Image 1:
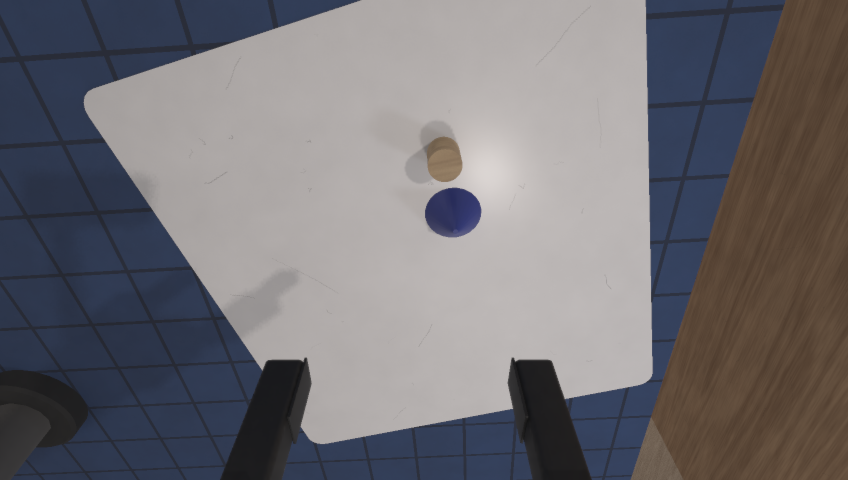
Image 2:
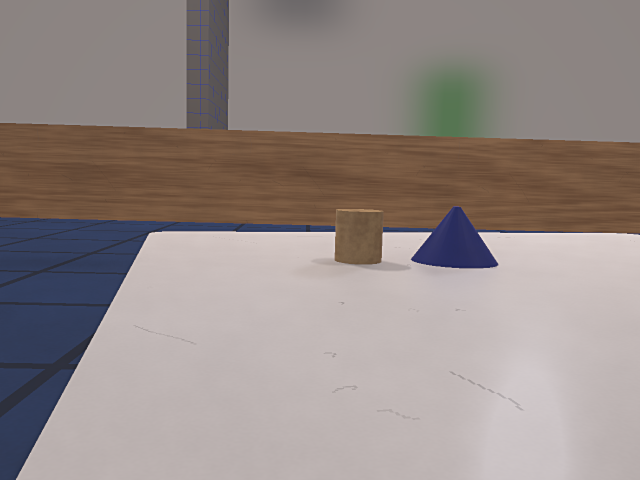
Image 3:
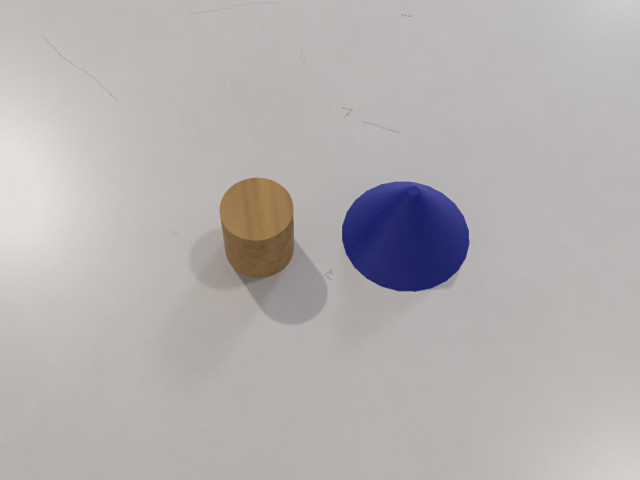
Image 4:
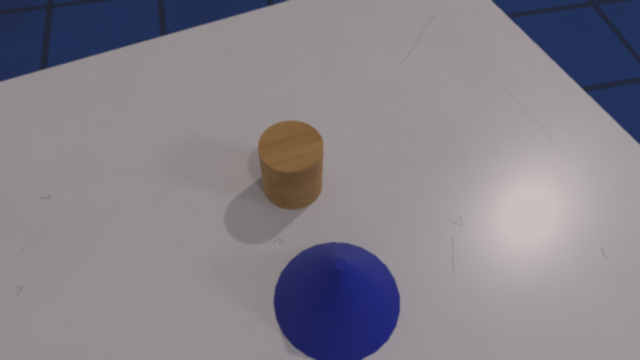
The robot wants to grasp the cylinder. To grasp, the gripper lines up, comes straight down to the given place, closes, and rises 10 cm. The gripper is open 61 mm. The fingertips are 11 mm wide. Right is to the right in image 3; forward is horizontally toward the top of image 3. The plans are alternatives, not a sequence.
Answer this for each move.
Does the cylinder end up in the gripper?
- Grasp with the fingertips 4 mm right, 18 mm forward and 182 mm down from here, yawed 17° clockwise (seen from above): Yes.
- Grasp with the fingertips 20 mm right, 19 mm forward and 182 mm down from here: No.
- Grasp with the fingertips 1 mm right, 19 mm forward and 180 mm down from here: Yes.
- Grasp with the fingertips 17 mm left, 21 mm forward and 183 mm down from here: No.
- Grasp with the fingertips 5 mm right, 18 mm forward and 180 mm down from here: Yes.
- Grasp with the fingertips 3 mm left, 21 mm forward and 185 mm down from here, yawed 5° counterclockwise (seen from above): Yes.
